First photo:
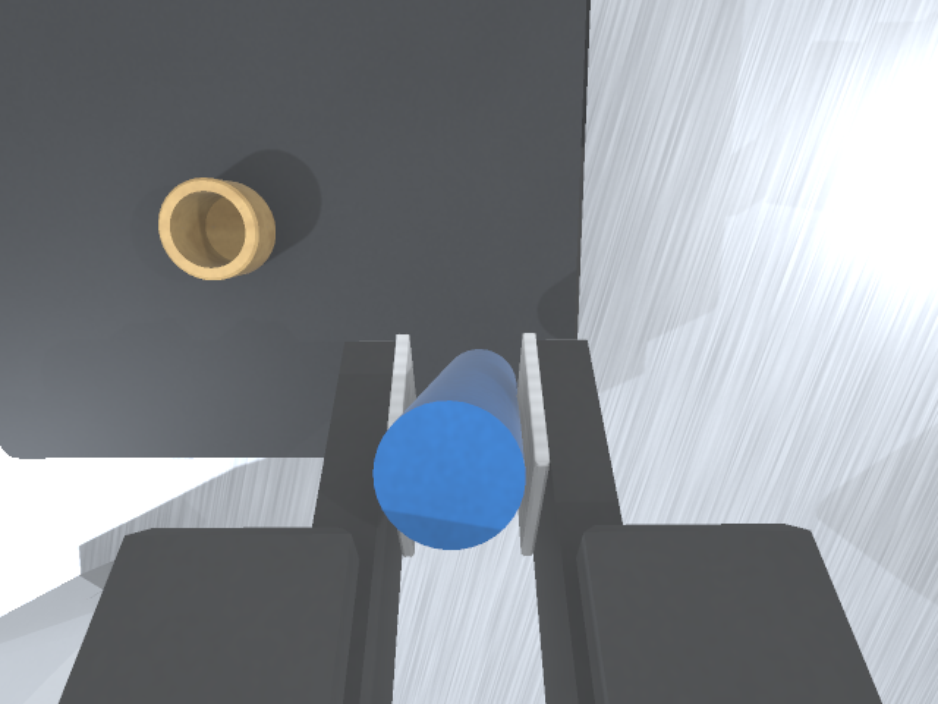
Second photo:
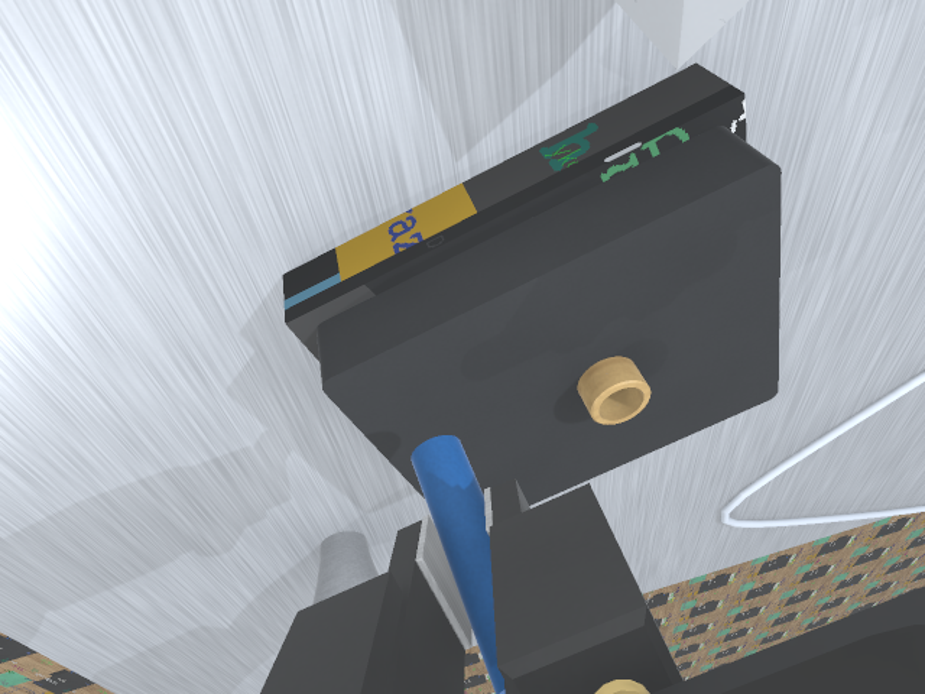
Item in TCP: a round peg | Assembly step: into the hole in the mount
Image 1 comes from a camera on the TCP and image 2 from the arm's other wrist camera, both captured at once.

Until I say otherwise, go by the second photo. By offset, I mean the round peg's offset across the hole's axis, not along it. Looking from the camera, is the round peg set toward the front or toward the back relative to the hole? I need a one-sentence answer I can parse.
It is set toward the front.

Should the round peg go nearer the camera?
No

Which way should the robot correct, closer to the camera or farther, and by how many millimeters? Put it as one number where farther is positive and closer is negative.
+19.1 mm

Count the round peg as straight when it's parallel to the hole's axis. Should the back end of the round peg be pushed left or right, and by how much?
Left, 4.3°

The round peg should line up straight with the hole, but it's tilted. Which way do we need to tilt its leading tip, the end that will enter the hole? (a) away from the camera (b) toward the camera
a

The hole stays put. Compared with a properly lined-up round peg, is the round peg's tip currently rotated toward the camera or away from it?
The tip is rotated 7.4° toward the camera.

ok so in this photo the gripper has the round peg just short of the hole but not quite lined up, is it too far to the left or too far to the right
too far to the left

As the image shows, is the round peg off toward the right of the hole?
No
